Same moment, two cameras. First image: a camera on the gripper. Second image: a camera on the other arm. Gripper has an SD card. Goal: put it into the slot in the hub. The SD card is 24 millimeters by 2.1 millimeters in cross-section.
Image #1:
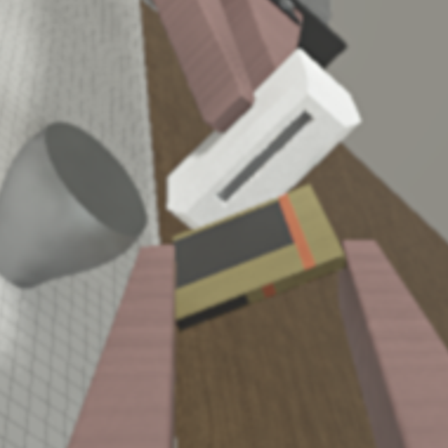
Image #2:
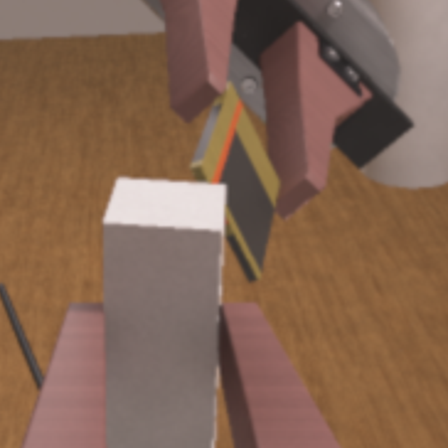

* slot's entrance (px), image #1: [264, 157]
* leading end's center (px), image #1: [243, 216]
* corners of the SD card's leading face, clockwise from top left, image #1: [173, 236], [309, 183], [313, 195], [178, 248]
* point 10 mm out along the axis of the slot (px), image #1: [268, 182]
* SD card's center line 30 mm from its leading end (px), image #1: [260, 287]
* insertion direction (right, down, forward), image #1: [-0.02, -0.27, 0.96]
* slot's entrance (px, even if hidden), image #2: [182, 288]
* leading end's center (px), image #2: [225, 225]
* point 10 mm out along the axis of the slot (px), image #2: [187, 255]
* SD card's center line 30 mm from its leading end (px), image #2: [249, 139]
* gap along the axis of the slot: 25.8 mm
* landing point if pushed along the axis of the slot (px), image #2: [219, 305]
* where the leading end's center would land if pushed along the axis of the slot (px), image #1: [235, 148]

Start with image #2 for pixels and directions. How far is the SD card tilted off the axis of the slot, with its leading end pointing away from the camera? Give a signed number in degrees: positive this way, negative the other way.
8.9

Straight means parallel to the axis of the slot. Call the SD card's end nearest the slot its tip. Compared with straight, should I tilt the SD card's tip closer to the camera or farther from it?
Closer to the camera.

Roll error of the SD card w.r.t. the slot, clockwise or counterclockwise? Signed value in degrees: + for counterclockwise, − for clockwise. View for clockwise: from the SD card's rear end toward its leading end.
-25.9

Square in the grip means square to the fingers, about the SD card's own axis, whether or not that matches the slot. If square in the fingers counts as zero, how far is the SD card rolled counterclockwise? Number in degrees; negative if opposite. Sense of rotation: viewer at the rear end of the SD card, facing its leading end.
20.1

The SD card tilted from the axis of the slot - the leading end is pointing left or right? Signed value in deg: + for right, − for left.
-6.4

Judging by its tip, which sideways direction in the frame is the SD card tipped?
Left

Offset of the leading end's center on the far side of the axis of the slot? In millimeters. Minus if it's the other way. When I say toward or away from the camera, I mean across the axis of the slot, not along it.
2.0

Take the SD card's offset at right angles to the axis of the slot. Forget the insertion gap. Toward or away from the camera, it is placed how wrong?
Too far away from the camera

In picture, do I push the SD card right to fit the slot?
No

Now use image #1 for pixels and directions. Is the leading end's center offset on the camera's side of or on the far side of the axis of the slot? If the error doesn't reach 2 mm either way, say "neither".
camera's side
